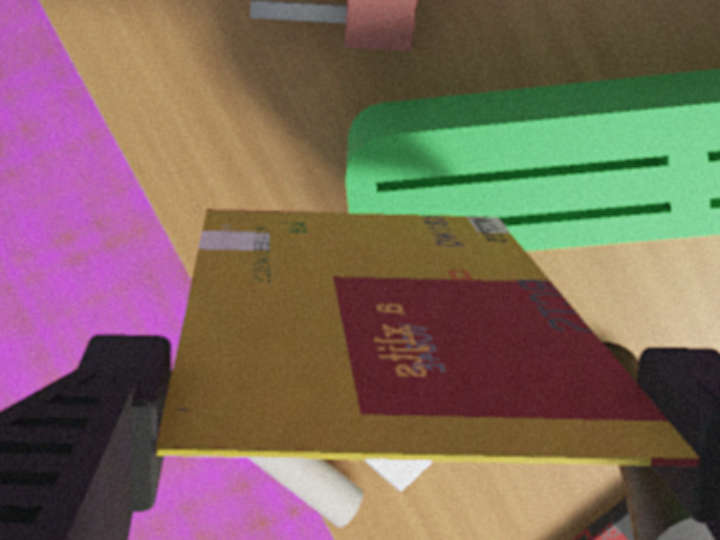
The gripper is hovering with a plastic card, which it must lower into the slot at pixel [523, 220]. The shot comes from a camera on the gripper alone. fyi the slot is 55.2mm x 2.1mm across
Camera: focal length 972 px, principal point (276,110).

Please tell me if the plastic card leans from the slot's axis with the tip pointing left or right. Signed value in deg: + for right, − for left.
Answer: -5
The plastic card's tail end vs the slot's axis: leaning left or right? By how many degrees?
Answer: 5 deg right
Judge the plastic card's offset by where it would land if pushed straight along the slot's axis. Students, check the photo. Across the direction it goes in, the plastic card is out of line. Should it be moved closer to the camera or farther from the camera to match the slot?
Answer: Farther
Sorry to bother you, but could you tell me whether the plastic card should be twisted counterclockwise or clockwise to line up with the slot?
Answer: Counterclockwise
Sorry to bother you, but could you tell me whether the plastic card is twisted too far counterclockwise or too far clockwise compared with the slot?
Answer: Clockwise
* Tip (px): (351,214)
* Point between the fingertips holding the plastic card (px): (403,388)
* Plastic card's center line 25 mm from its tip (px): (365,258)
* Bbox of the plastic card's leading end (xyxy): [214, 208, 489, 220]
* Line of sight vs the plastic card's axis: 17 deg
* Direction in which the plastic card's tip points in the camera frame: [-0.01, -0.17, 0.98]
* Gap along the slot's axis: 0.92 cm
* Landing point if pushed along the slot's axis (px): (352,201)
